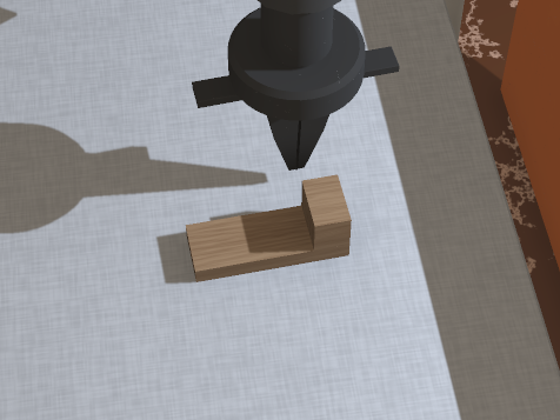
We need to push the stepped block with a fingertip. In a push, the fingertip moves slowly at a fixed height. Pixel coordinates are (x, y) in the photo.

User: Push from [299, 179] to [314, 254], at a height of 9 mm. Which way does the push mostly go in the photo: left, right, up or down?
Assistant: down

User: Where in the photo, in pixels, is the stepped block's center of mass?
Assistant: [286, 231]

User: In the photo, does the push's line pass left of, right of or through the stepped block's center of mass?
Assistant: Right of it

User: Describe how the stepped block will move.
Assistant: It slides, and turns clockwise by about 40° (seen from above).
